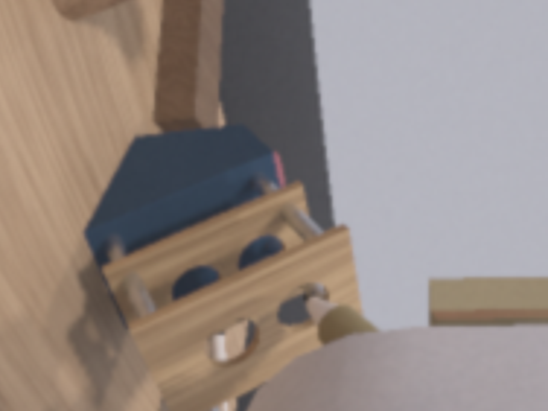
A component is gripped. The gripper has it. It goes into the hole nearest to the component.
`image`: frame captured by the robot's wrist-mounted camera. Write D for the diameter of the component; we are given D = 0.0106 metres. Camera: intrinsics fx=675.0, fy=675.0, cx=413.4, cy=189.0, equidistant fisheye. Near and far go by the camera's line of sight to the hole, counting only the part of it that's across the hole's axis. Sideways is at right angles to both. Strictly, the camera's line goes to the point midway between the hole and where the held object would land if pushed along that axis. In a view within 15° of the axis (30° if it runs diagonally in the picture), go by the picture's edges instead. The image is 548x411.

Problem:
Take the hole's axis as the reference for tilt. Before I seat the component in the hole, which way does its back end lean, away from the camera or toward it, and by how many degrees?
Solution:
Toward the camera, by 7.0 degrees.

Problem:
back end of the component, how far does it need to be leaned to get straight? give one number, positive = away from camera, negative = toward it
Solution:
+7.0°

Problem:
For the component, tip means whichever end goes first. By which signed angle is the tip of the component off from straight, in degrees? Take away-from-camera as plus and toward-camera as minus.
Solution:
+7.0°

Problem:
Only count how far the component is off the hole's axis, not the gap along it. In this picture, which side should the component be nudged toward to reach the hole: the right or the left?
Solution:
It should be nudged toward the left.

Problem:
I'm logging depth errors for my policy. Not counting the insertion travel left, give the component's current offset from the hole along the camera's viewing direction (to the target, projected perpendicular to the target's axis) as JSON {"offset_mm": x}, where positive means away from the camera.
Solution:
{"offset_mm": -3.1}
